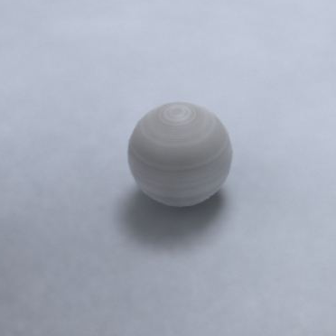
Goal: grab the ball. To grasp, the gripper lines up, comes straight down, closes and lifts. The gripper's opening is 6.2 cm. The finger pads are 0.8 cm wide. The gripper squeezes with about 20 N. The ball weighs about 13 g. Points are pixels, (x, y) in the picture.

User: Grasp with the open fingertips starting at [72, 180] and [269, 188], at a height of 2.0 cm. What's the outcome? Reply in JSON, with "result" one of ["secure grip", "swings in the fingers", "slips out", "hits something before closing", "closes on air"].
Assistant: {"result": "slips out"}
